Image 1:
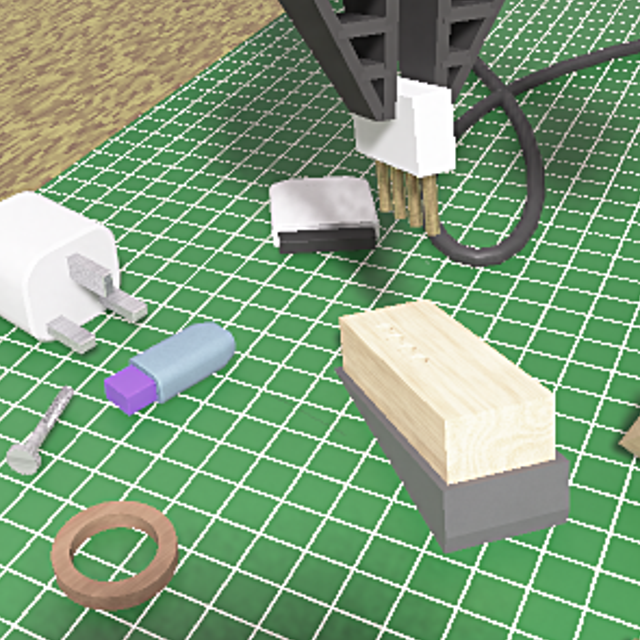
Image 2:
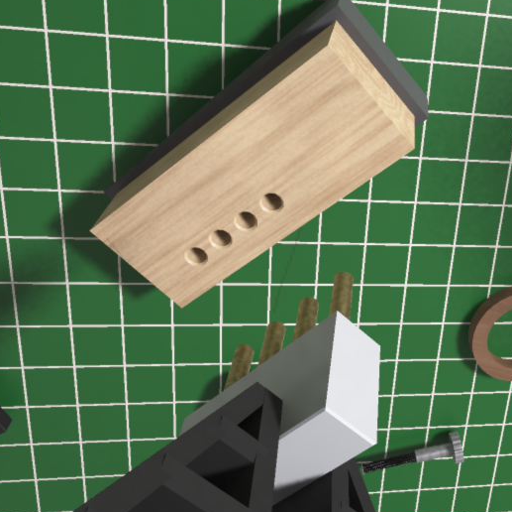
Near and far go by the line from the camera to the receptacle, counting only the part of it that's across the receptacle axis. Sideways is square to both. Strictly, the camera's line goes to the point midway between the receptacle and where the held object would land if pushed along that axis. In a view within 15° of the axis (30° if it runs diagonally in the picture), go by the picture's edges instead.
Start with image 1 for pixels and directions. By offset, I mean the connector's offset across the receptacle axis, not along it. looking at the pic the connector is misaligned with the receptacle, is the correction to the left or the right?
to the left

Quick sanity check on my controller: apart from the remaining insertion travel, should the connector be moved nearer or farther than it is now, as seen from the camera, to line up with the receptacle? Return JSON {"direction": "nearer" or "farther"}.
{"direction": "farther"}

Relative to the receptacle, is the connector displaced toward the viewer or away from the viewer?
Toward the viewer
